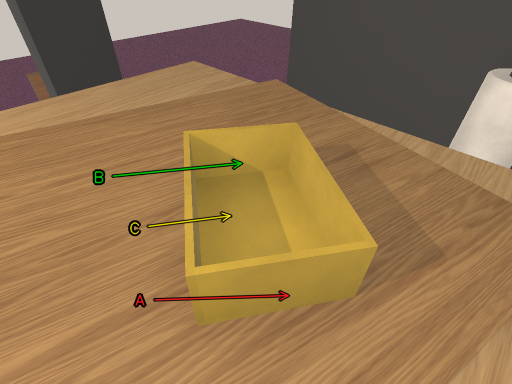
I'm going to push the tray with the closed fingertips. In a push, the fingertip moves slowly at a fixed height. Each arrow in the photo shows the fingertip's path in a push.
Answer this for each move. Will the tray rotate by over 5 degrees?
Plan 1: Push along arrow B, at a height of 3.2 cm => Yes.
